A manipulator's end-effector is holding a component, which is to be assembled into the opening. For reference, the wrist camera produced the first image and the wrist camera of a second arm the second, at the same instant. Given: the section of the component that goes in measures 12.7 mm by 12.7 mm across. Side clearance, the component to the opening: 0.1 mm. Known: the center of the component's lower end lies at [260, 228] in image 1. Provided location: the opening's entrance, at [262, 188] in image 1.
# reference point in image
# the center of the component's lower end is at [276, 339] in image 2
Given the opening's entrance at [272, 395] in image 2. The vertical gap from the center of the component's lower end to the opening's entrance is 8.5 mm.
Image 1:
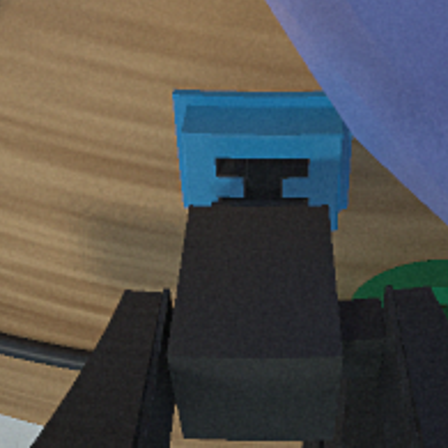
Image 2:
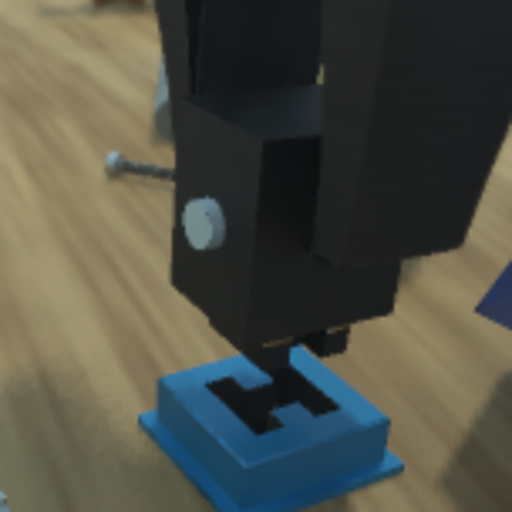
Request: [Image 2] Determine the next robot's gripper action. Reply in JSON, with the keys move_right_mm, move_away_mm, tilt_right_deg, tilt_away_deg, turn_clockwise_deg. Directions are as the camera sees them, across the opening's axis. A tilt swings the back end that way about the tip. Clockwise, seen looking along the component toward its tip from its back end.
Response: {"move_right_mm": 0.0, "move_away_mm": 0.0, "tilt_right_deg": -3, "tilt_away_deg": 0, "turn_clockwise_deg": 0}
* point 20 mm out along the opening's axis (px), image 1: [257, 290]
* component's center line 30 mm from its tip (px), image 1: [256, 402]
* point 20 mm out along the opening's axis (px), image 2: [281, 257]
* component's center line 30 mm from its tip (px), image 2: [301, 110]
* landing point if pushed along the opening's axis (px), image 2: [272, 395]
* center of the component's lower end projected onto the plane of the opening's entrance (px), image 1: [262, 188]
